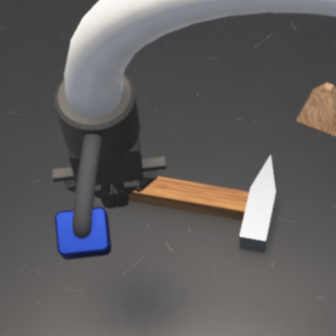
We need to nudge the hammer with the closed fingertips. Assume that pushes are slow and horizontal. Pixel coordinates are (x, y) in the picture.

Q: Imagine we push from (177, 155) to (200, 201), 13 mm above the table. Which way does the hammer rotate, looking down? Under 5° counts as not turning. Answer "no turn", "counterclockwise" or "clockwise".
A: counterclockwise
